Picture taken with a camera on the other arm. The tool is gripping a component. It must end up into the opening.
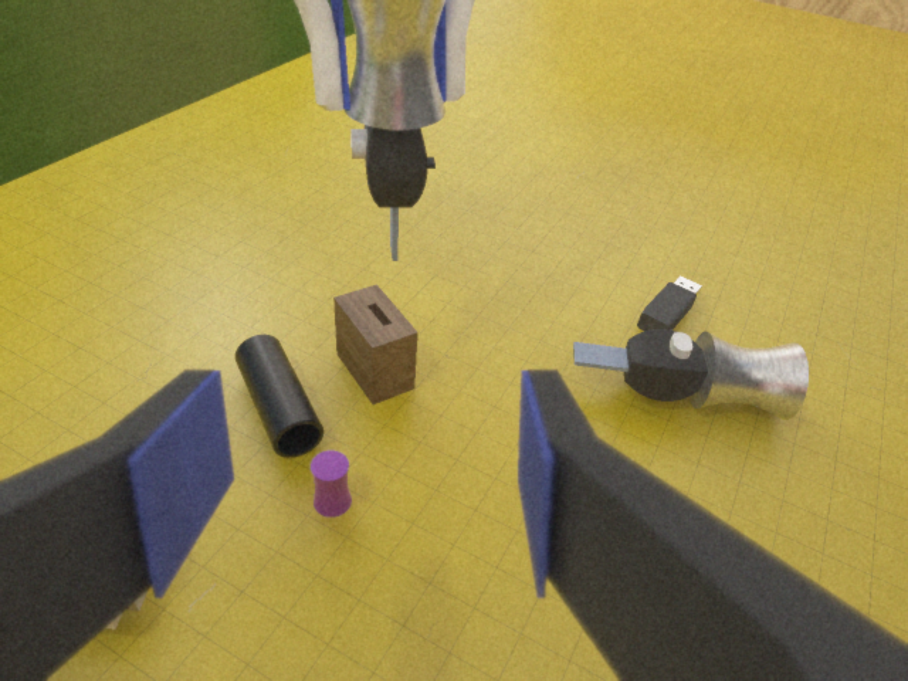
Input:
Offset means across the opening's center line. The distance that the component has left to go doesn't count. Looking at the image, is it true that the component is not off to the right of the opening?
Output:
No
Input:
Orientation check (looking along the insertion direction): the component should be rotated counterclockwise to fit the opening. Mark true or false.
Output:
True
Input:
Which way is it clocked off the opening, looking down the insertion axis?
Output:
Clockwise
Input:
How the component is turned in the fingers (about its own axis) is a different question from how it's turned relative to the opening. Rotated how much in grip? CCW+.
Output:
-16°
